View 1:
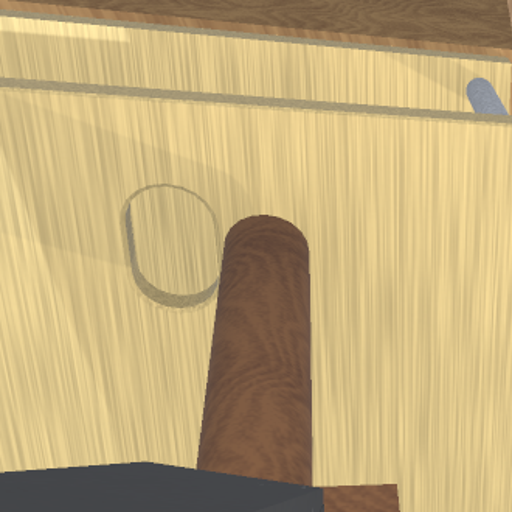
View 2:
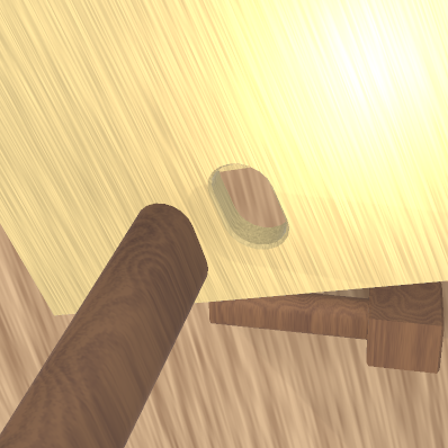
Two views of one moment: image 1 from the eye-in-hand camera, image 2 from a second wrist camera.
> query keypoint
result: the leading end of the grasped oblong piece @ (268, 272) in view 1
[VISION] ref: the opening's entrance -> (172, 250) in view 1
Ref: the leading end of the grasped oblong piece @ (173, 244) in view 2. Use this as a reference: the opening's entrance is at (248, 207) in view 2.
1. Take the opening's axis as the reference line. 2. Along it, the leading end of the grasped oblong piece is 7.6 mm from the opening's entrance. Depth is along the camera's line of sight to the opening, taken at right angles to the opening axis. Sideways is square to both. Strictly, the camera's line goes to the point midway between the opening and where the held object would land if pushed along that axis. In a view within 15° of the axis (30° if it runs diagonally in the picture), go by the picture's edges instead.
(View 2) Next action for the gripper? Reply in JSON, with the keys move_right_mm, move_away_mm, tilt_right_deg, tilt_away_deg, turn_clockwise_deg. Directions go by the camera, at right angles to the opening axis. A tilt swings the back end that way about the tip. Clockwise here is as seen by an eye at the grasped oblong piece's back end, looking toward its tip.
{"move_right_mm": 9.7, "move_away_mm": -7.9, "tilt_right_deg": 3, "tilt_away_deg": 4, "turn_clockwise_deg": -1}
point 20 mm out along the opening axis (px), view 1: (155, 308)
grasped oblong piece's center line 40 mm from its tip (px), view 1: (259, 439)
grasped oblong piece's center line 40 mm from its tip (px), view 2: (77, 417)
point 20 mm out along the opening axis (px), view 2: (218, 288)
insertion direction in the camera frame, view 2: [0.29, -0.49, 0.82]
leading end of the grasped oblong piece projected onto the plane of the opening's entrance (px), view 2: (185, 216)
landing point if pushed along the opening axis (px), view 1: (270, 252)
